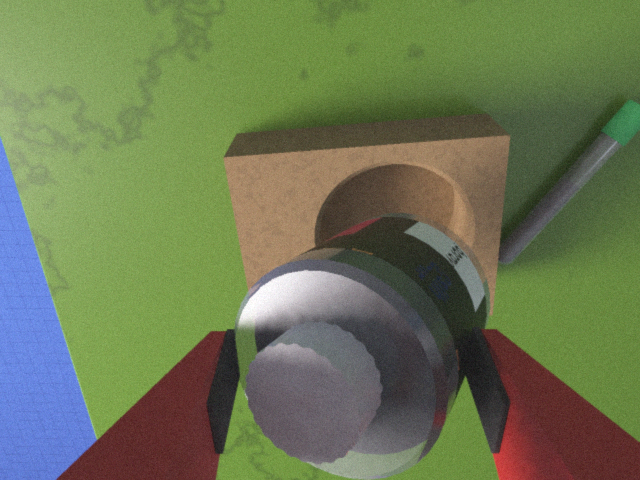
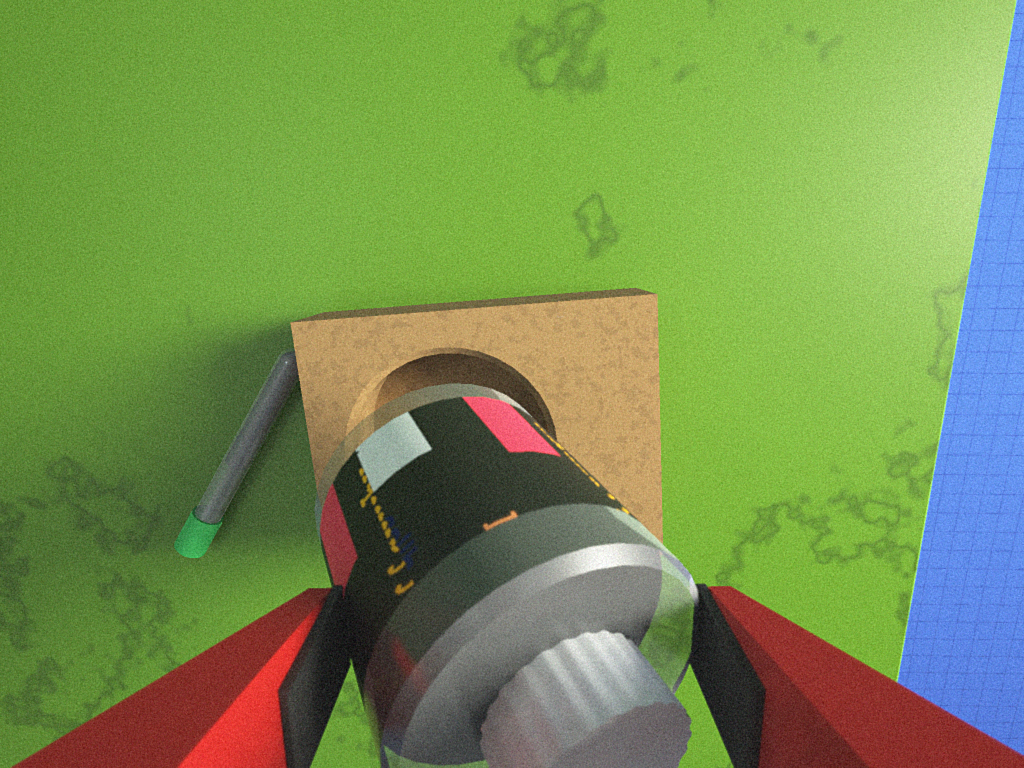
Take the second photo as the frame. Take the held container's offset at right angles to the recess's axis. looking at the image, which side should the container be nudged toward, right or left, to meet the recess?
right
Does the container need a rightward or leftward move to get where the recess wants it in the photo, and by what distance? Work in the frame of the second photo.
Rightward, 1 mm
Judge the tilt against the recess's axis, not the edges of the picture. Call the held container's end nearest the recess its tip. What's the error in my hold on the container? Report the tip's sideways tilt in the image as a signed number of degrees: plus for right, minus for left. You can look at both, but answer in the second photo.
-29°
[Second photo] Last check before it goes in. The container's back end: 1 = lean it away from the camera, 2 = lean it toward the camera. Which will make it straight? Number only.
2
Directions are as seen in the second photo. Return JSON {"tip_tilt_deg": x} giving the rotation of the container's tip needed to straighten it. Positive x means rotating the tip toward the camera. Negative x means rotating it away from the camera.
{"tip_tilt_deg": -5}
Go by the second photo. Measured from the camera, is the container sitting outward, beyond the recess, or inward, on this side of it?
Inward
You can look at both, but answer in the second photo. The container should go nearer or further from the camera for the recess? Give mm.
Further, 3 mm.
